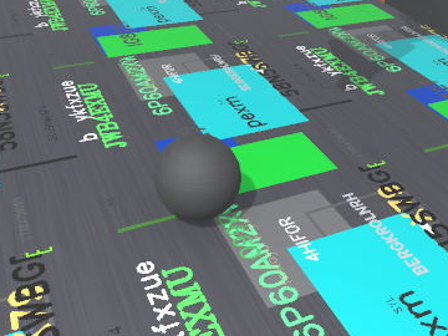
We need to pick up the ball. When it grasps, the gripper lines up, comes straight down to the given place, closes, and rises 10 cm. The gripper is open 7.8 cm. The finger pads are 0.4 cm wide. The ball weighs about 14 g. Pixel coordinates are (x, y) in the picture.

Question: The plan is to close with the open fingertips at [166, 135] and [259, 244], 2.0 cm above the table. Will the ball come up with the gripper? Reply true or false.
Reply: true
